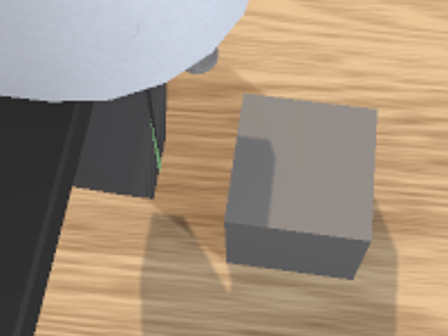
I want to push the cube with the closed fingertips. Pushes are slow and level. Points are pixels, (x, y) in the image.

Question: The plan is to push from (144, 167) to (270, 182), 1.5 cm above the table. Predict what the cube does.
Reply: It slides along with almost no turn.
